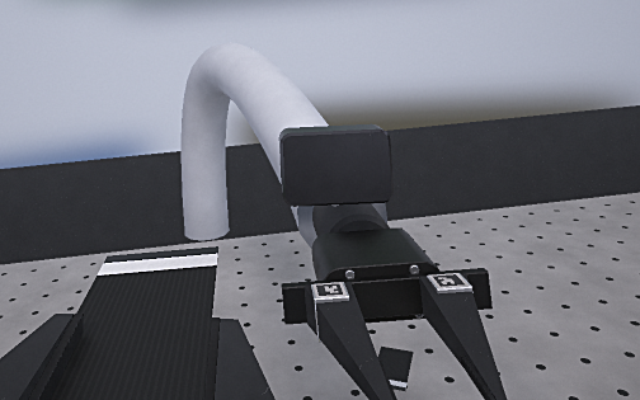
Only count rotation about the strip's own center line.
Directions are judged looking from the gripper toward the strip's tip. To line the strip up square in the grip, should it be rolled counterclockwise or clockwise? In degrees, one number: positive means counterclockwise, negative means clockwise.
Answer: -7

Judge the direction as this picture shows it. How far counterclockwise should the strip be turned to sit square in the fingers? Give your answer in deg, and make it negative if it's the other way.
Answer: -7

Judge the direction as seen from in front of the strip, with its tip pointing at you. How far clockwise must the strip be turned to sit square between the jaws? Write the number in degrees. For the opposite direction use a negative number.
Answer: -7

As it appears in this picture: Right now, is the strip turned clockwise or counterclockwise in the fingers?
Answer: counterclockwise
